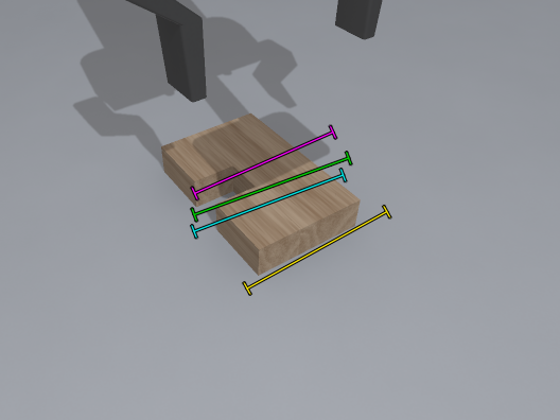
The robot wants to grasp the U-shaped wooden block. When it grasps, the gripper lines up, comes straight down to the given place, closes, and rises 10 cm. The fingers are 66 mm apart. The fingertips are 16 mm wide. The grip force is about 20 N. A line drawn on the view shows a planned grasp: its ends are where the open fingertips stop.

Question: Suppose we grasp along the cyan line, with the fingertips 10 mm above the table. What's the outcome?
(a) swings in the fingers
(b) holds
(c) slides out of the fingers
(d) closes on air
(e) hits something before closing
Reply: b
